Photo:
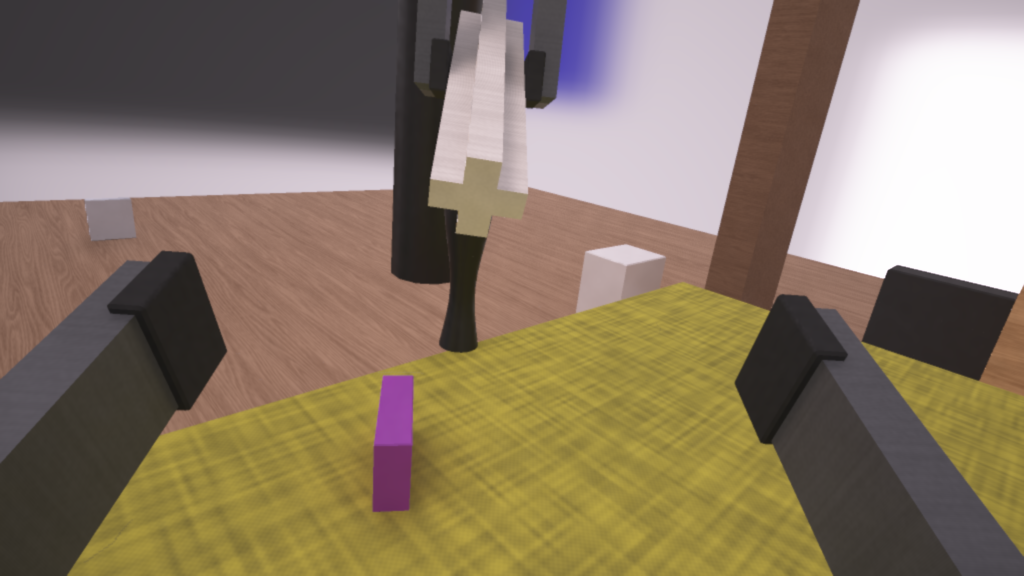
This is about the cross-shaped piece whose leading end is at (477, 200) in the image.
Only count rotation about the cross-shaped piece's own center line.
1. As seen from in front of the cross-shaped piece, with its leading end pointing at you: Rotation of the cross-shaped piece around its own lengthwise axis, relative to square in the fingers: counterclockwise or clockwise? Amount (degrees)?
Clockwise, 4°
